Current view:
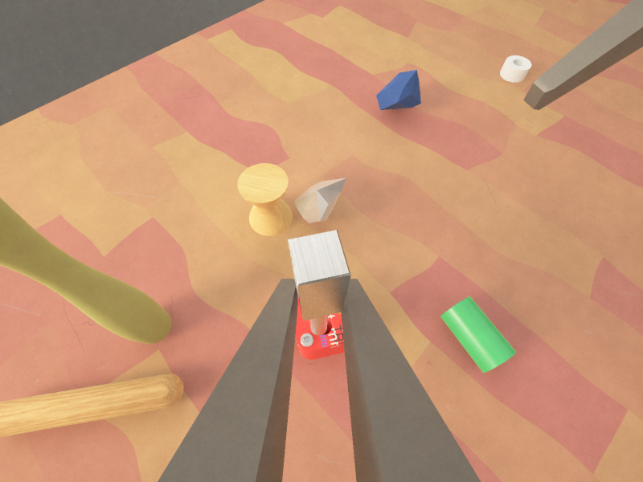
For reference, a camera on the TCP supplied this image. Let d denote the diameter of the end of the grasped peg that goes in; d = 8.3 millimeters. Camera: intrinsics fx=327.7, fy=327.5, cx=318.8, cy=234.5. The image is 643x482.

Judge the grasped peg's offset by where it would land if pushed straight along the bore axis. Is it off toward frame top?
No
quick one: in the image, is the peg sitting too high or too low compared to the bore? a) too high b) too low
b
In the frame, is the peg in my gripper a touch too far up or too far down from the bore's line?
down
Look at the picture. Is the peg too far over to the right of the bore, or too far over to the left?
left
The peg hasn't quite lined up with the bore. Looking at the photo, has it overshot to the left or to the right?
It has overshot to the left.
